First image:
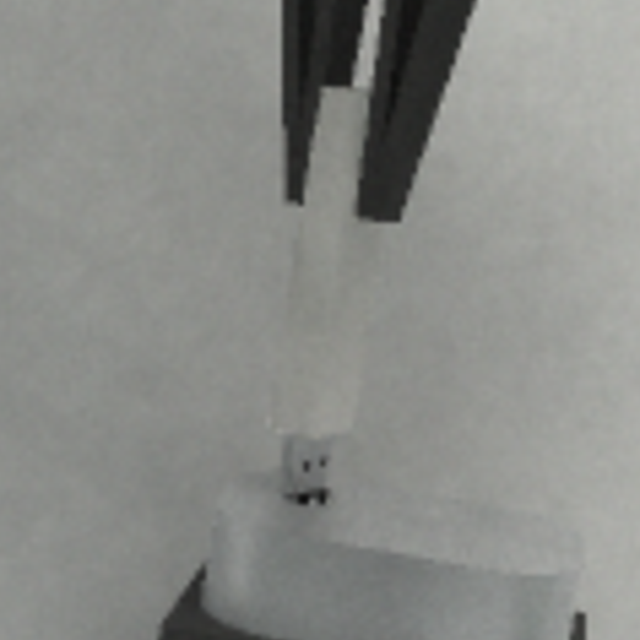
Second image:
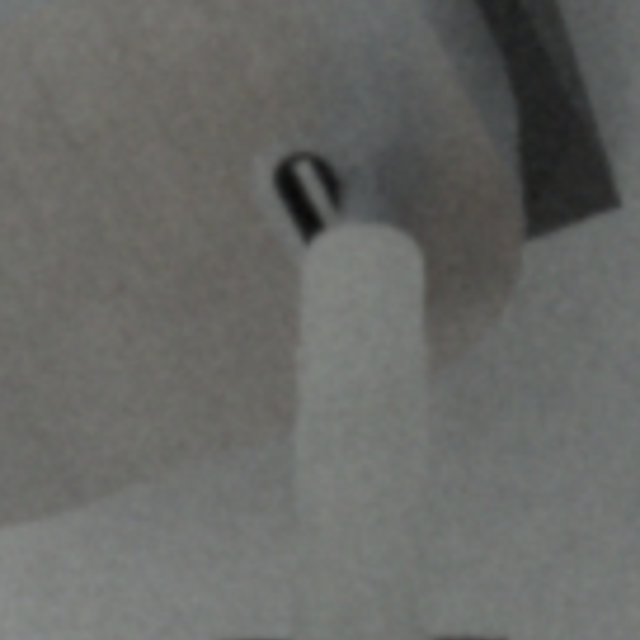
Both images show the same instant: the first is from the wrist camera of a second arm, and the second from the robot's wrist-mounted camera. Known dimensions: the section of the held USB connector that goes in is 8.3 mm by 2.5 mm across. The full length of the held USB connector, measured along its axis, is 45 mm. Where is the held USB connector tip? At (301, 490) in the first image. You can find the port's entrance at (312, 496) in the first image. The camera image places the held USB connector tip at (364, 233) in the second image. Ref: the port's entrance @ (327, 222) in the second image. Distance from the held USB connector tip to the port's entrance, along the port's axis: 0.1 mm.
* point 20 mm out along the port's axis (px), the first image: (340, 319)

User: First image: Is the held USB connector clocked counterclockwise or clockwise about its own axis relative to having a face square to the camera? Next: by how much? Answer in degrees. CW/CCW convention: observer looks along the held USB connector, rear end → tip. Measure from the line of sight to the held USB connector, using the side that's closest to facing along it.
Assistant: Unclear from this view: probably between 47° clockwise and 13° clockwise. I'd look again from closer, or from another side.
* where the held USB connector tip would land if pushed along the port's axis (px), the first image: (301, 491)
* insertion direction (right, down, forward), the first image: [-0.16, 0.98, 0.11]
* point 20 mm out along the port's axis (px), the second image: (321, 494)
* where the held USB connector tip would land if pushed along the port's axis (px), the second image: (364, 231)

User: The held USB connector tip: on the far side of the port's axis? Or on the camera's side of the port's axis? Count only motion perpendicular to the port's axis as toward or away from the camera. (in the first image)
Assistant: far side

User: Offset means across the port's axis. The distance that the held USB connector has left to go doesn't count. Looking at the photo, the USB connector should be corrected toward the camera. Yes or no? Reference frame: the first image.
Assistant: Yes

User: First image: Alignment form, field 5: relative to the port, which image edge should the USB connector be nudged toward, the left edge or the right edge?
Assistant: Right edge

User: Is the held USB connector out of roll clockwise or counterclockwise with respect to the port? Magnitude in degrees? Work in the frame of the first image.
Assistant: clockwise, 24°

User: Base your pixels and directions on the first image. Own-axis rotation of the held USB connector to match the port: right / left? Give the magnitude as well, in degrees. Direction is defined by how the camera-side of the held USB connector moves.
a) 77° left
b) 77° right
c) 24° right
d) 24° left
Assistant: c
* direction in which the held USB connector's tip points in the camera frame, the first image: [-0.16, 0.98, 0.11]
